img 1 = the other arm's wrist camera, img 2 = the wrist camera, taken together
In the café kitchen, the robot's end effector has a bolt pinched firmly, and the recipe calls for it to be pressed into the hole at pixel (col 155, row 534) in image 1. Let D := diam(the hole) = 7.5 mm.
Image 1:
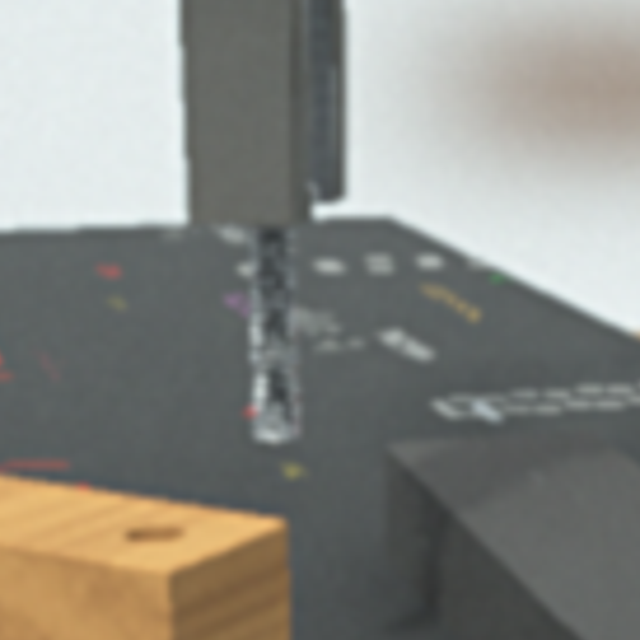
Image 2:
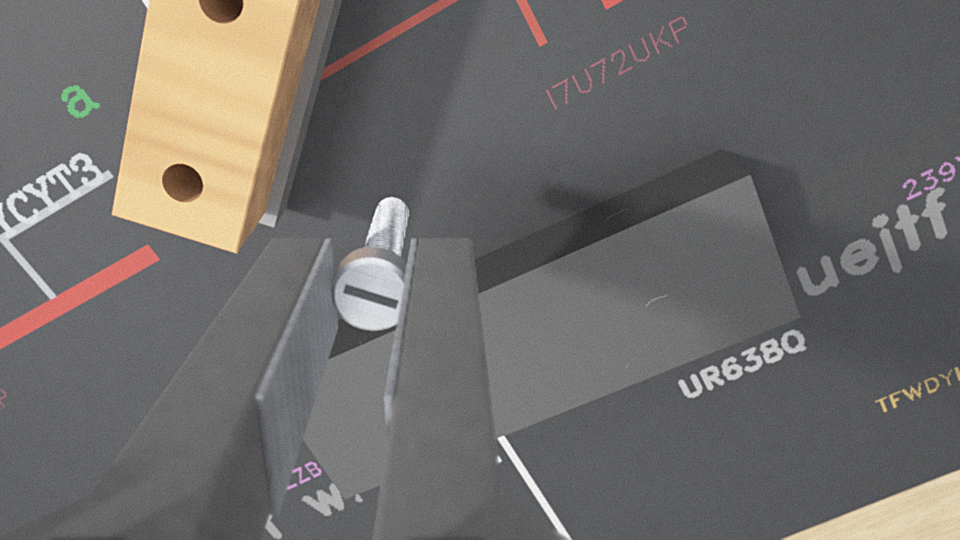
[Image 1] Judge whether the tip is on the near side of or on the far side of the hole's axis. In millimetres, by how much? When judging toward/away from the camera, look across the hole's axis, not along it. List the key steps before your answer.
Image 1: tip at (276, 436), hole at (155, 534)
Image 2: tip at (392, 212), hole at (182, 183)
Let g be the gap along the axis, d the offset away from image 1's camera, and s the offset to the right in image 1
s ≈ 15.6 mm
In image 1 it looks 12.6 mm out along the axis: 0.96 g + 0.27 d - 0.01 s = 12.6
In image 2 it looks -22.6 mm out along the axis: 0.45 g - 0.83 d + 0.34 s = -22.6
Solving: g = 3.3 mm, d = 35.4 mm
Answer: Far side, 35.4 mm
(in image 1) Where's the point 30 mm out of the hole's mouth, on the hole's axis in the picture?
(145, 289)
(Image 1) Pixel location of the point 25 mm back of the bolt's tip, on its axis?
(272, 255)
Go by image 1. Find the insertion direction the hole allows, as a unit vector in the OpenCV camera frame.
[-0.02, 0.97, 0.24]
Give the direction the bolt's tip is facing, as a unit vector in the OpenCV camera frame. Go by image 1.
[-0.02, 0.97, 0.24]
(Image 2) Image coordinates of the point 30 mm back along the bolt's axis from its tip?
(374, 281)
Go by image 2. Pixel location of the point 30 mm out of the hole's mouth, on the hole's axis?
(114, 245)
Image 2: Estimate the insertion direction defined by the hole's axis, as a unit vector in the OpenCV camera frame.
[0.00, -0.41, 0.91]
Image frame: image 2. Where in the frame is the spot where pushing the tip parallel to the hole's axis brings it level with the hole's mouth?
(394, 206)
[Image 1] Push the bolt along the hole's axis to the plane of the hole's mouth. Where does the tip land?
(277, 458)
